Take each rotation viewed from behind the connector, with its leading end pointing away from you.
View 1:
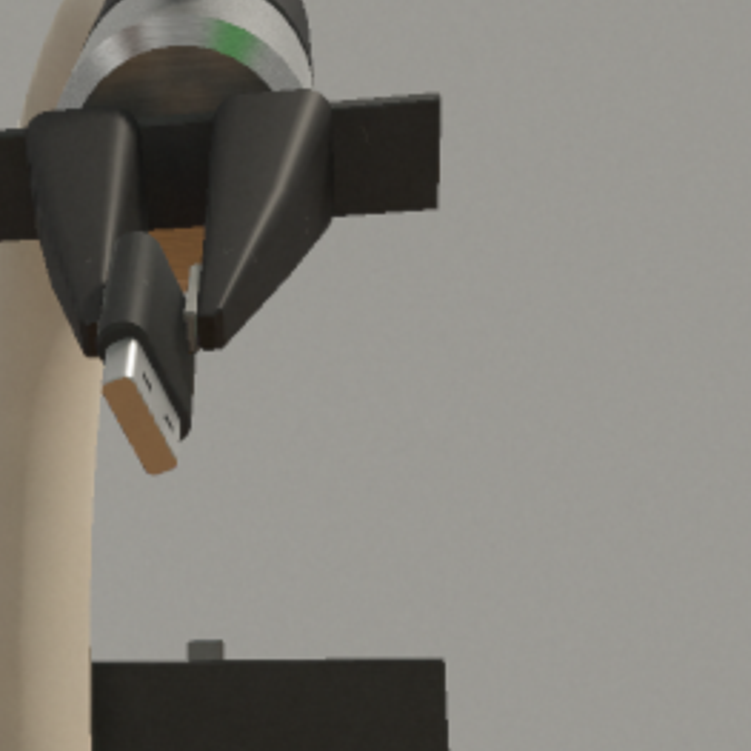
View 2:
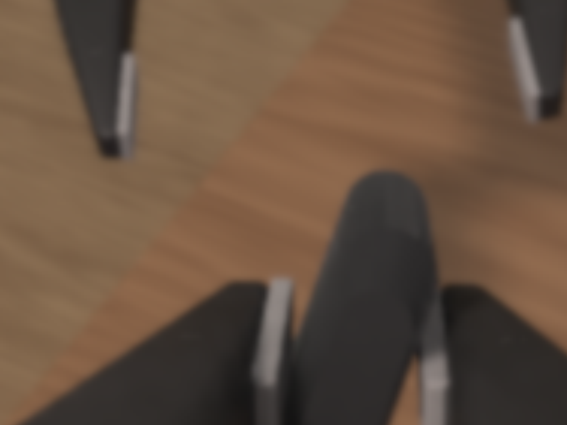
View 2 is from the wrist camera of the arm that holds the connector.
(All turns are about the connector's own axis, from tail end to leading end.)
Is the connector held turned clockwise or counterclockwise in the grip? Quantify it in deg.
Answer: 19 deg clockwise
